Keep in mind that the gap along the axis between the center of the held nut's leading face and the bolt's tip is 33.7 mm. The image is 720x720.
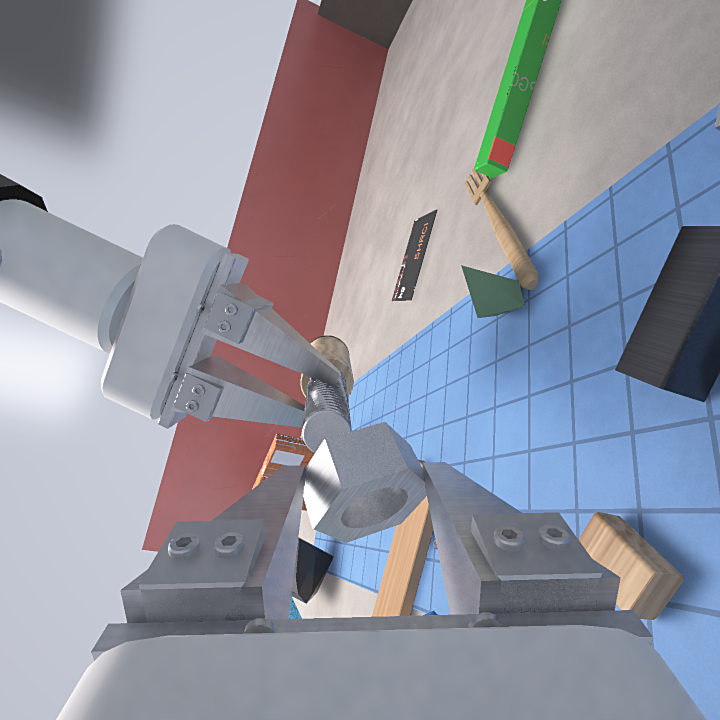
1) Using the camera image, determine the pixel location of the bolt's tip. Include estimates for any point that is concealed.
(327, 433)

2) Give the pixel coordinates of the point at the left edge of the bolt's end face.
(303, 435)

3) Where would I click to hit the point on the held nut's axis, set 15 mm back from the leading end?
(372, 502)

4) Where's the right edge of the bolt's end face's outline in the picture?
(350, 432)

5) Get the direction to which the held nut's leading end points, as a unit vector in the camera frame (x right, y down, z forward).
[-0.33, -0.66, 0.68]

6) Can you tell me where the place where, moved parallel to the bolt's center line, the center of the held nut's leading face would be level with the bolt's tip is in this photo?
(350, 418)

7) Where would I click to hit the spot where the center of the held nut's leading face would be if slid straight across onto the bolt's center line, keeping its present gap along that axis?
(327, 479)

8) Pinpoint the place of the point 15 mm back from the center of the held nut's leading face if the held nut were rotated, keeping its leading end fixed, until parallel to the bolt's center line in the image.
(359, 486)

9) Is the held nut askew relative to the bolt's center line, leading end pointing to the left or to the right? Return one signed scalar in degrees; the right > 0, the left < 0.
-14.7

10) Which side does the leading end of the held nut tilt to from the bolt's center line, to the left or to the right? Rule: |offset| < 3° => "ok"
Left

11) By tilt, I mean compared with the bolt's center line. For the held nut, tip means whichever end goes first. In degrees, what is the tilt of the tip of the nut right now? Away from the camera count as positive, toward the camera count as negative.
-28.7°

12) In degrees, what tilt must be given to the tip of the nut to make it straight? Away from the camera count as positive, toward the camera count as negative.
+28.7°

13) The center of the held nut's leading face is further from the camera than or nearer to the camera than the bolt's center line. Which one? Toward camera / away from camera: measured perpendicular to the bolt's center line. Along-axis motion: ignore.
Nearer

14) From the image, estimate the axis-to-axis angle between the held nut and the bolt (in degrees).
31.9°
